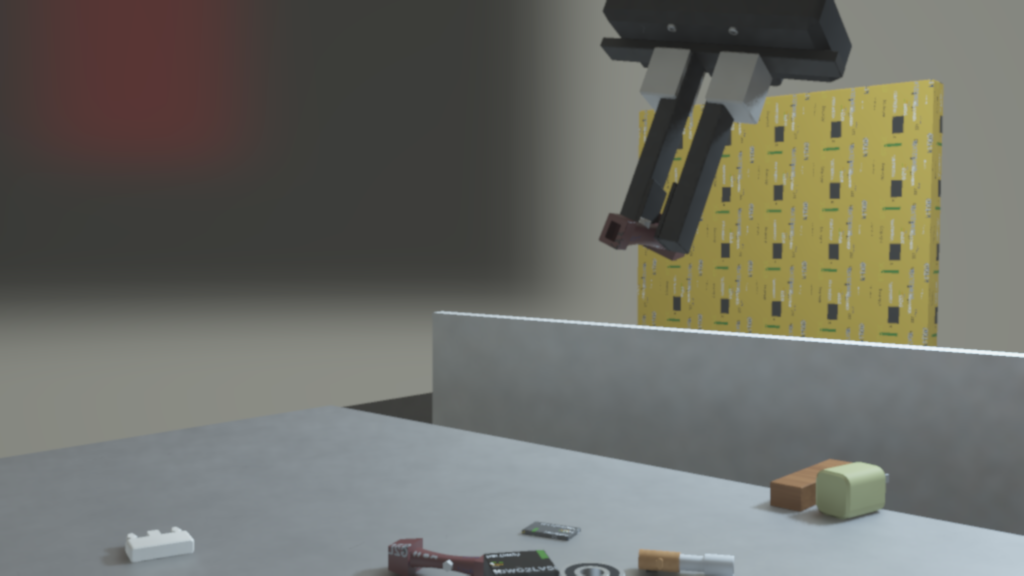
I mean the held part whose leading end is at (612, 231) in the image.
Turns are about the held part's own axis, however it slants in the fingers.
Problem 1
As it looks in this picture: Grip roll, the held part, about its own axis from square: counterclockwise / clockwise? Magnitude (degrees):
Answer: Clockwise, 14°

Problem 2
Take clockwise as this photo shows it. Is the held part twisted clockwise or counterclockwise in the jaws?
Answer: Clockwise

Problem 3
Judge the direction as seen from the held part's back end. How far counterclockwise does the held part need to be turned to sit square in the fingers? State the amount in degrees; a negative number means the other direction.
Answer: -14

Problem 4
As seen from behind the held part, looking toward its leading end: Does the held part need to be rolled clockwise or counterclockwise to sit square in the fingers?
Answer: Clockwise
